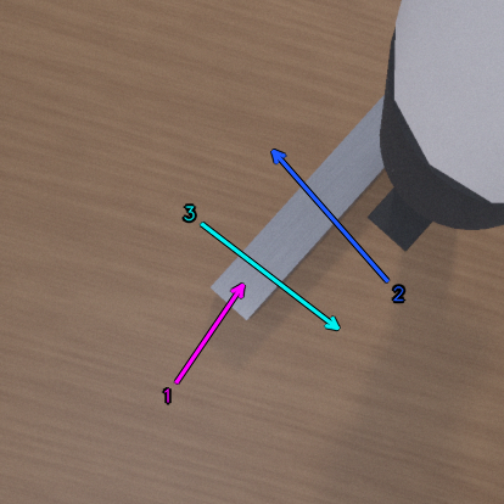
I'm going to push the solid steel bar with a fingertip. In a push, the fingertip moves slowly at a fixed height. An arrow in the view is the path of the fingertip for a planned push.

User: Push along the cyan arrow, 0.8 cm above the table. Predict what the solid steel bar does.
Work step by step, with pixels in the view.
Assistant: The push goes from (202, 224) to (337, 328).
In the view, it goes mostly right.
The center of mass is at (323, 201).
The push's line passes below the center of mass.
Pushing right, below the center of mass, turns it counterclockwise.
Answer: It slides, and turns counterclockwise by about 45° (seen from above).
